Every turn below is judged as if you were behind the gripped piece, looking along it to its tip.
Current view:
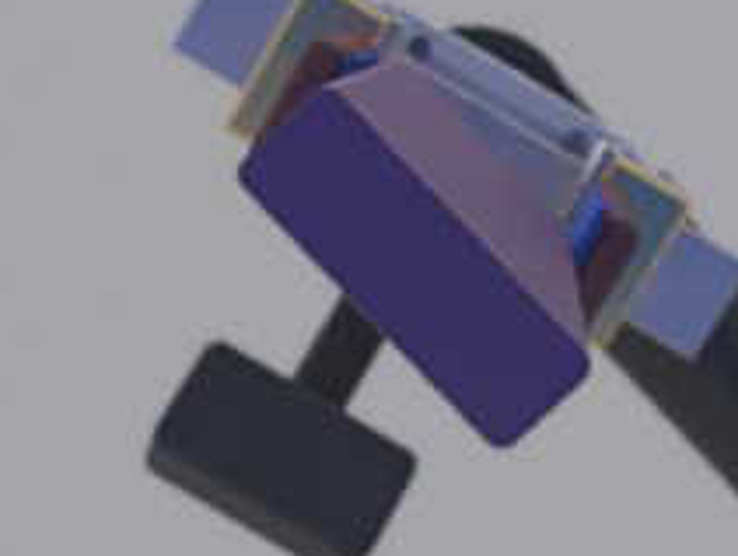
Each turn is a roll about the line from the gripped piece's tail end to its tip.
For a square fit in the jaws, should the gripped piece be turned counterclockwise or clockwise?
clockwise

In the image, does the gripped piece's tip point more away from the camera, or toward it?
toward
